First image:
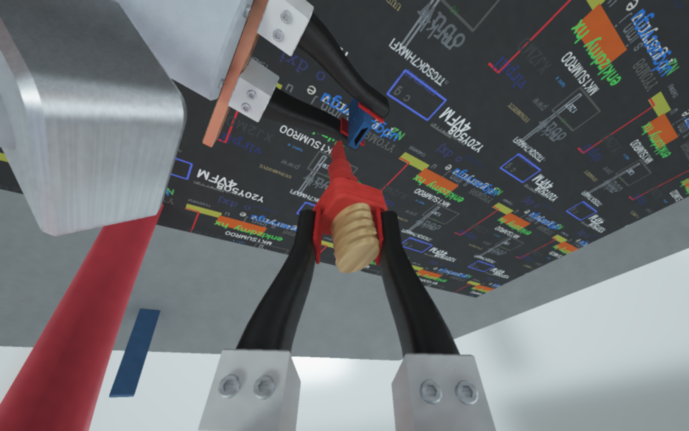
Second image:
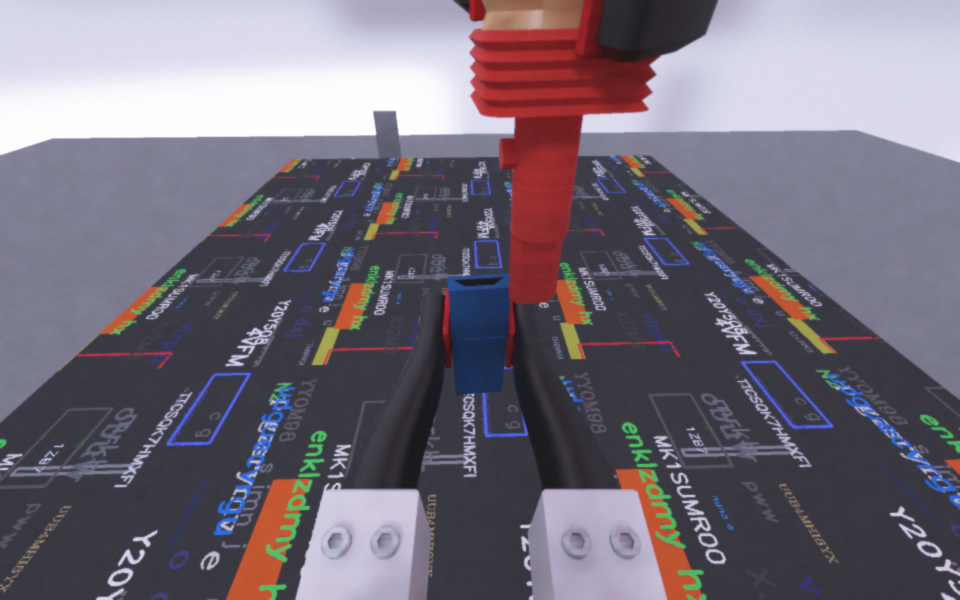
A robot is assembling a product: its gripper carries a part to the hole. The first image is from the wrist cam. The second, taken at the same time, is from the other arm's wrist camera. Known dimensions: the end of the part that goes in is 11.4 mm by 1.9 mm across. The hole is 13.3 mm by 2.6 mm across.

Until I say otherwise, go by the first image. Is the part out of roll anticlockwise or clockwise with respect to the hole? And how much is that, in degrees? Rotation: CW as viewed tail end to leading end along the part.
anticlockwise, 0.7°
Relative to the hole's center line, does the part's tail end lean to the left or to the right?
right
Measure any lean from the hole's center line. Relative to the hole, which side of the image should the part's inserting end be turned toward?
Right
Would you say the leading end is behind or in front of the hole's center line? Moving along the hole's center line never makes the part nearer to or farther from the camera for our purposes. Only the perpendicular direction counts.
behind
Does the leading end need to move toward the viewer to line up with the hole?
yes
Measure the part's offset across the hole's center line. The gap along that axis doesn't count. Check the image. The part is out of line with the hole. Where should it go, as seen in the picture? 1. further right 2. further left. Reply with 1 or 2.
1
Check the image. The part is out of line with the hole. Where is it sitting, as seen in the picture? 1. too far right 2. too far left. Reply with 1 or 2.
2
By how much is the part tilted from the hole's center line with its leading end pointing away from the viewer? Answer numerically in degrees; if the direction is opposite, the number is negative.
-5.0
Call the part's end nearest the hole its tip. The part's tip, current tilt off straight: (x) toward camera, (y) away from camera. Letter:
x
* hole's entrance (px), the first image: (359, 136)
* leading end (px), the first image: (334, 146)
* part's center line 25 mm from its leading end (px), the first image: (341, 177)
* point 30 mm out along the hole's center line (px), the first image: (361, 169)
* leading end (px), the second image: (532, 301)
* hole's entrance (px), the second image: (479, 281)
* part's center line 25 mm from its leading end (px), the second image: (541, 200)
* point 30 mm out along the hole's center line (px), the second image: (480, 171)
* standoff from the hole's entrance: 0.8 mm
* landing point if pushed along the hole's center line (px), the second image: (532, 303)
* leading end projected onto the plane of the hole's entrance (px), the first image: (335, 145)
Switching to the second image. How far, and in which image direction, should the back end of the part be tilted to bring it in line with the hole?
2.3° to the right
